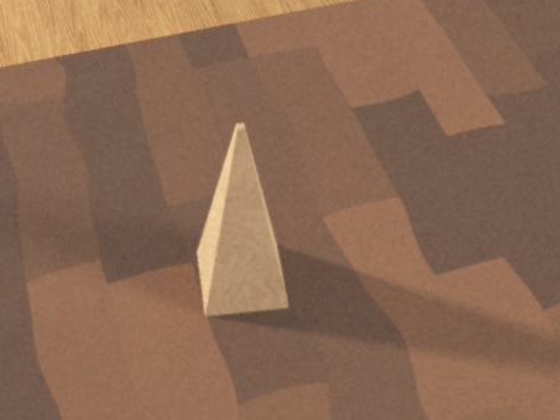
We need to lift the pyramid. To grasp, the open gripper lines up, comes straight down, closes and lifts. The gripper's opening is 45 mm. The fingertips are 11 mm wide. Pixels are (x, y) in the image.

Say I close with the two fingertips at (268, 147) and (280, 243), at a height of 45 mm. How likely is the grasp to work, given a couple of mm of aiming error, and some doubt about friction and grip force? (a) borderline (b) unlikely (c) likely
a
